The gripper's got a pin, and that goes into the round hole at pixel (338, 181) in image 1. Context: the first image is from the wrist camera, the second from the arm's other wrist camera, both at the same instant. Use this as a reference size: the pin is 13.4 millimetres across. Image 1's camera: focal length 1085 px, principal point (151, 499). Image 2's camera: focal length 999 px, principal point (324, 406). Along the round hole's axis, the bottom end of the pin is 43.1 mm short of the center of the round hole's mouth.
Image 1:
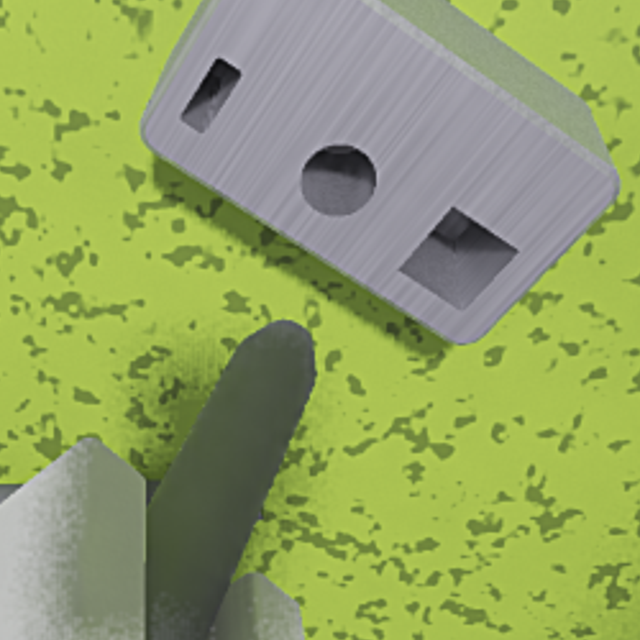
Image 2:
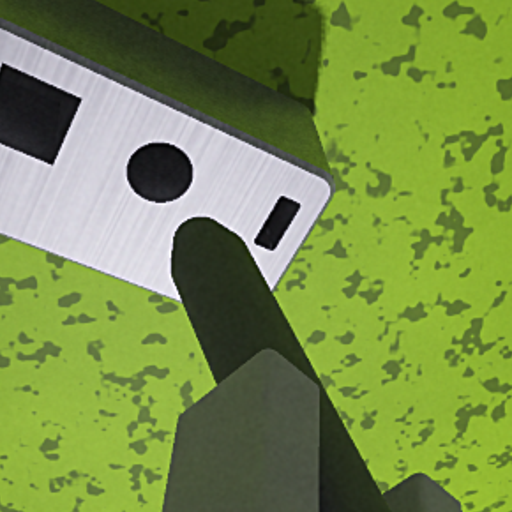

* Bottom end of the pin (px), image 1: (286, 344)
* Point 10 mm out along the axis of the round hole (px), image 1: (336, 204)
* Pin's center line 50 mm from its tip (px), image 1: (190, 538)
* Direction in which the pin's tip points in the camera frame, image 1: [0.33, -0.59, 0.74]
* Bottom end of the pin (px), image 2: (198, 239)
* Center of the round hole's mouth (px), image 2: (160, 173)
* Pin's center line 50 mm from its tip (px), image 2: (288, 426)
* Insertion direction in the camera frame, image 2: [-0.15, -0.64, 0.75]
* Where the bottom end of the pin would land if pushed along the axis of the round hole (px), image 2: (186, 129)
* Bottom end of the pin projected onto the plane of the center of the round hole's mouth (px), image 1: (299, 225)

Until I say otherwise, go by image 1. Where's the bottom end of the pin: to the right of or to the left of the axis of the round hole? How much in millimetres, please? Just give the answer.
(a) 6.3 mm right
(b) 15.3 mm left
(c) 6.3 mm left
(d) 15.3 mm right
c

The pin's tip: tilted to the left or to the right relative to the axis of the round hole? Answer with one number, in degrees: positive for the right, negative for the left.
10

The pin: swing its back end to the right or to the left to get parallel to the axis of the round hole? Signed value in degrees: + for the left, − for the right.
-10

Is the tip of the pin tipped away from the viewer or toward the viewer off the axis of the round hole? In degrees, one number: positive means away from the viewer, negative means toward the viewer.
1

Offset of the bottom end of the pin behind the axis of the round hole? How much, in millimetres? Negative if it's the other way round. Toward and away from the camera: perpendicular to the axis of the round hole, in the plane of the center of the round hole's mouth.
9.1

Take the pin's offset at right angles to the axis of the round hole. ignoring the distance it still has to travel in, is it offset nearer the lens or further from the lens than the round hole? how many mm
further from the lens, 9.1 mm
